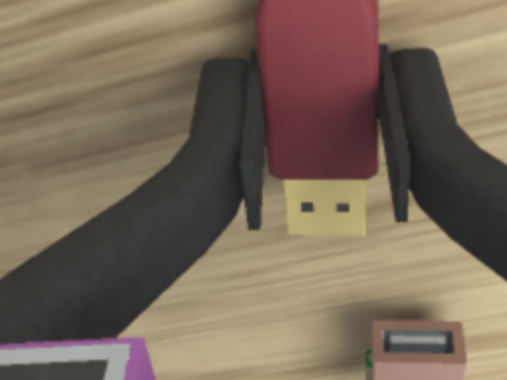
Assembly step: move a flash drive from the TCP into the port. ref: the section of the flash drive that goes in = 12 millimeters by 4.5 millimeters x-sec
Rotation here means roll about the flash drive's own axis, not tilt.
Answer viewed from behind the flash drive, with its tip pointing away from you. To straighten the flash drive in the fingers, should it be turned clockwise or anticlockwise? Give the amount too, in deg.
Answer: anticlockwise, 5°
